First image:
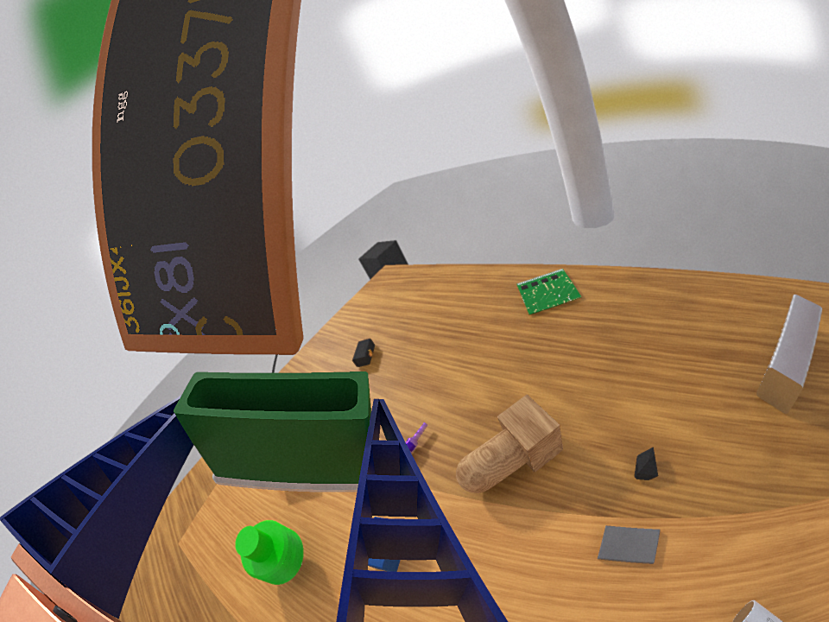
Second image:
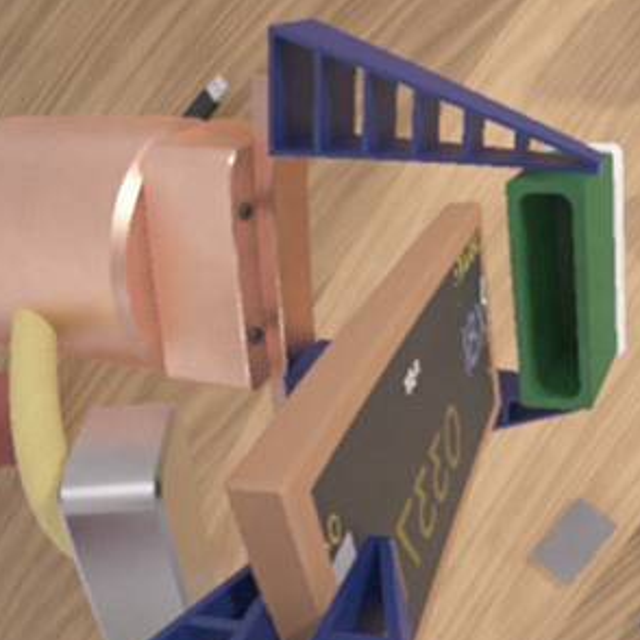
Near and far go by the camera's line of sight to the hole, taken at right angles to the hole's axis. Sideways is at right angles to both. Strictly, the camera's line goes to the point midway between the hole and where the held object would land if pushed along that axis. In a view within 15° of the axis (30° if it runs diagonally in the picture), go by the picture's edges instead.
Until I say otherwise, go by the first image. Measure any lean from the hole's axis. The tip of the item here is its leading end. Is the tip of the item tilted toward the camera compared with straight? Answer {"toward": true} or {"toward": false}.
{"toward": true}

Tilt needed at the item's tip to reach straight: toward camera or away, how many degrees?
Away, 6.1°

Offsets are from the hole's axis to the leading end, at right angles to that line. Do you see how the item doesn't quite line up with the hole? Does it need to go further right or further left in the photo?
It needs to go further right.

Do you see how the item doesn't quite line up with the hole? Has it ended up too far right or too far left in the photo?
It's ended up too far left.

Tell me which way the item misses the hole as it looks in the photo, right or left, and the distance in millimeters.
Left, 11.5 millimeters

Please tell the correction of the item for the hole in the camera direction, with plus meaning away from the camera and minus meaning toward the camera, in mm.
+4.8 mm

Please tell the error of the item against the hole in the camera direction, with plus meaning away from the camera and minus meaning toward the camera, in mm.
-4.8 mm

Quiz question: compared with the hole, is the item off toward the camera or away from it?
Toward it

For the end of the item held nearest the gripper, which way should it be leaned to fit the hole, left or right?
left

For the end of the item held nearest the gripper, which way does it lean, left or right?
right

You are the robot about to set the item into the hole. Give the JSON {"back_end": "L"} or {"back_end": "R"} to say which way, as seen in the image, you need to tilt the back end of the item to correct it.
{"back_end": "L"}
